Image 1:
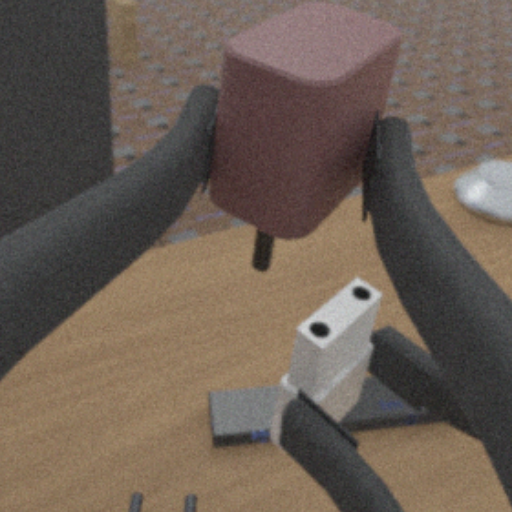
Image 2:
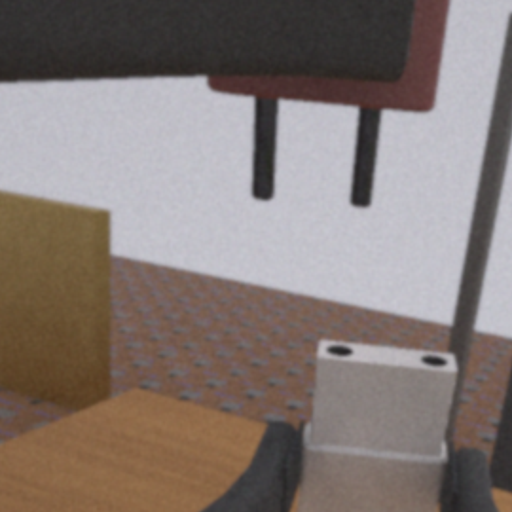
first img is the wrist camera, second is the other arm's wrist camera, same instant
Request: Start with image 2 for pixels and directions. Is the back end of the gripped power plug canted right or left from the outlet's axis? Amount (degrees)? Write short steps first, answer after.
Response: Leading end at (311, 202)
20 mm back along its center line: (320, 89)
If it were straight, that would be at (320, 89)
The difference has a component of 0.1 px right
At about 5.55 px/mm, that's 0.1 / 5.55 = 0.0 mm
Its back end leans asin(0.0 / 20) = 0° that way
Final answer: 0°
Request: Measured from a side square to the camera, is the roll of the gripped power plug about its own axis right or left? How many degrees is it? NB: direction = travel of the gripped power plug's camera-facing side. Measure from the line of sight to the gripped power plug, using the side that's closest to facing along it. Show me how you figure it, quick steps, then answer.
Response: Across its leading end, its midline runs from (251, 197) to (370, 206)
Square to the camera, that would run from (252, 196) to (371, 208)
So it's rolled about 5° right
Final answer: right, 5°
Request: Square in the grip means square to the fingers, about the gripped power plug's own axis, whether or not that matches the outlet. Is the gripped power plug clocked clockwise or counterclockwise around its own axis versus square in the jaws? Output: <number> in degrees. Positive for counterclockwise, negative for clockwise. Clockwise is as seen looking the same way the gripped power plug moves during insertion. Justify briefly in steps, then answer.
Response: Across its leading end, its midline runs from (251, 197) to (370, 206)
Square in the fingers, that would run from (257, 204) to (361, 200)
So it's rolled about 25° clockwise
Final answer: -25
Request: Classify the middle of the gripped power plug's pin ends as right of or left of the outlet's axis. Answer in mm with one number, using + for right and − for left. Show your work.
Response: Leading end at (311, 202), outlet at (387, 355)
Gap along the axis ≈ 26.0 mm
Pushed straight in, it lands at (302, 327)
Its miss has a component of 86.7 px left
Scale that way ≈ 4.85 px/mm
Offset = 86.7 / 4.85 = 17.9 mm
Final answer: -17.9
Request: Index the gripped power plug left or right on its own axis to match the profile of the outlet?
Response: left
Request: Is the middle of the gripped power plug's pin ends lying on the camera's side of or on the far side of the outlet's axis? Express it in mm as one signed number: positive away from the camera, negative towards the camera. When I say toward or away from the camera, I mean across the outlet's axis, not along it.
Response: 10.2
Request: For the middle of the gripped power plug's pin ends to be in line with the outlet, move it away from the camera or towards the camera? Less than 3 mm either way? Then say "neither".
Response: towards
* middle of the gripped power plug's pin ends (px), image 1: (282, 245)
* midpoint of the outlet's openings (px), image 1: (341, 310)
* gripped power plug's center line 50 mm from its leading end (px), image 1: (315, 55)
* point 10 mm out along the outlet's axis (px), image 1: (348, 282)
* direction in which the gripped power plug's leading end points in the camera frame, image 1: [-0.12, 0.88, 0.45]
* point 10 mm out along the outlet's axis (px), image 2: (393, 308)
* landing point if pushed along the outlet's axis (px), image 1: (268, 323)
